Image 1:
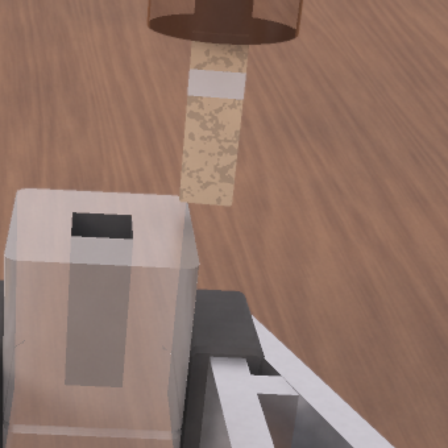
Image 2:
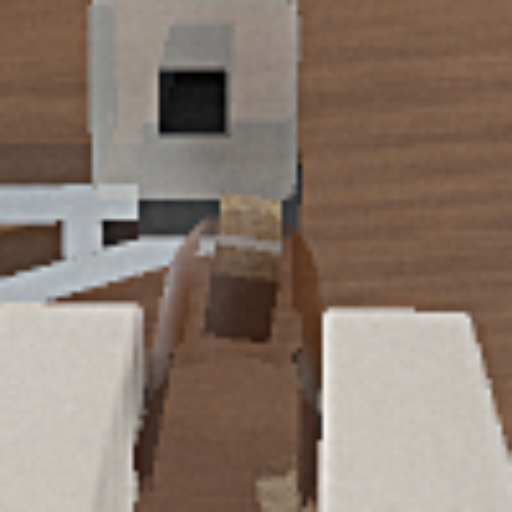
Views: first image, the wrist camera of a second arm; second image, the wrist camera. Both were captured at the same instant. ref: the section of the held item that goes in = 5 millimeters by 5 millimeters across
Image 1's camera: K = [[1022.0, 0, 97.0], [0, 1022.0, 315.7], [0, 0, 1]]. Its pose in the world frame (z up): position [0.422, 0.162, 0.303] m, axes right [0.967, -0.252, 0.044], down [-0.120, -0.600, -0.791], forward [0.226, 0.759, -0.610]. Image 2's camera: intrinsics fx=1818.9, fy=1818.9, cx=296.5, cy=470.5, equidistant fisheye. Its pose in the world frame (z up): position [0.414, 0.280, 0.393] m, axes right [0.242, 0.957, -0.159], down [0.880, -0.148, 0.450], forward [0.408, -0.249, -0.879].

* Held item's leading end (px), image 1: [206, 194]
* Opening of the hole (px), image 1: [102, 225]
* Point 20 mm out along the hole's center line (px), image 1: [114, 7]
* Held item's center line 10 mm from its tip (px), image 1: [216, 93]
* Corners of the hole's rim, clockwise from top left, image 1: [72, 212], [131, 215], [133, 239], [70, 236]
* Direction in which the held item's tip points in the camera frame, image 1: [-0.04, 0.88, 0.48]
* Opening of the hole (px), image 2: [193, 102]
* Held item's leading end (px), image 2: [248, 224]
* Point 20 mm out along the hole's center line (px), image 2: [179, 178]
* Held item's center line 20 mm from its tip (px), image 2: [240, 313]
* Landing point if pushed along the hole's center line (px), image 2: [248, 217]
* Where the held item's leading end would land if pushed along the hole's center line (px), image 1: [204, 211]

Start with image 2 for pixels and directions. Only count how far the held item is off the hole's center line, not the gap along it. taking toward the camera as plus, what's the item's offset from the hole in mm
-9.5 mm

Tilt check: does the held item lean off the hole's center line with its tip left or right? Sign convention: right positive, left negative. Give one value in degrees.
1

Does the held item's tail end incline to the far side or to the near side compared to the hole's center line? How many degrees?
1° to the near side

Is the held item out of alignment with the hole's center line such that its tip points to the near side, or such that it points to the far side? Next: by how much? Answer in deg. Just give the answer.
1° to the far side

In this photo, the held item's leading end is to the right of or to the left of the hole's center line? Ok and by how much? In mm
5.7 mm right

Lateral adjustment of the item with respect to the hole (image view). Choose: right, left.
Left

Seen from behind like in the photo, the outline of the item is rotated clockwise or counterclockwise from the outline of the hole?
clockwise

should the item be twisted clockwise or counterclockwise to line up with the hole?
counterclockwise

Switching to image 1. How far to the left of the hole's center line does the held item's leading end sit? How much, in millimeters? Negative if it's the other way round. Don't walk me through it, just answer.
-9.7

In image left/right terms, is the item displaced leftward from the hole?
No

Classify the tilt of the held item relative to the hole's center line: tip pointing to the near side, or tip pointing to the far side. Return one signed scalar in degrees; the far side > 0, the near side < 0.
1
